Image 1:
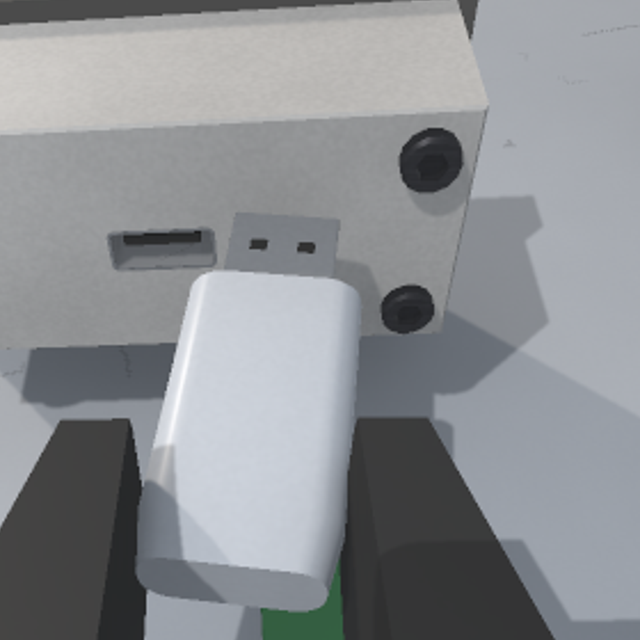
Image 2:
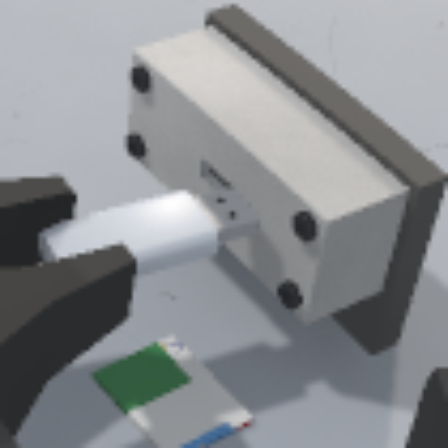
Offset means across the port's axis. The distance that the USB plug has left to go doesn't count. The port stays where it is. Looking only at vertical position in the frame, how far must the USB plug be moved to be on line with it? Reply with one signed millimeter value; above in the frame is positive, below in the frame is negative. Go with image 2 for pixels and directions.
+8.3 mm
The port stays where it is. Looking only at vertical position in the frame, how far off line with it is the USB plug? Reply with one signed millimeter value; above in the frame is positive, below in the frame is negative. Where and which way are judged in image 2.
-8.3 mm
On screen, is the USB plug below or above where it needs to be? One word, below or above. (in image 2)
below
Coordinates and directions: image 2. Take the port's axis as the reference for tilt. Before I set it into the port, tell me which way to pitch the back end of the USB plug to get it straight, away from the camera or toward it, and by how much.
Toward the camera by 5°
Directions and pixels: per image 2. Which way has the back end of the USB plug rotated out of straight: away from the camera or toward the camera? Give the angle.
Away from the camera, 5°
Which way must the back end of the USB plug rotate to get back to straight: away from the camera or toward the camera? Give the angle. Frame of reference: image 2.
Toward the camera, 5°
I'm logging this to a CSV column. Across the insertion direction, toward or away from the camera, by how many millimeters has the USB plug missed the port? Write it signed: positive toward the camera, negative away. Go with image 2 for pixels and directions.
13.7
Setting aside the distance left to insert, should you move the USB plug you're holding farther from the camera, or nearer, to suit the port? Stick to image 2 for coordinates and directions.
Farther
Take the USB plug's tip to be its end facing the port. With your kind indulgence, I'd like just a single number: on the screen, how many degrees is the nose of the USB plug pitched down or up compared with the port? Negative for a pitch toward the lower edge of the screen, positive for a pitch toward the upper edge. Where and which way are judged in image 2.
-5°
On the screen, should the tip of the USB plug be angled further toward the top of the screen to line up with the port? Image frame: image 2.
Yes
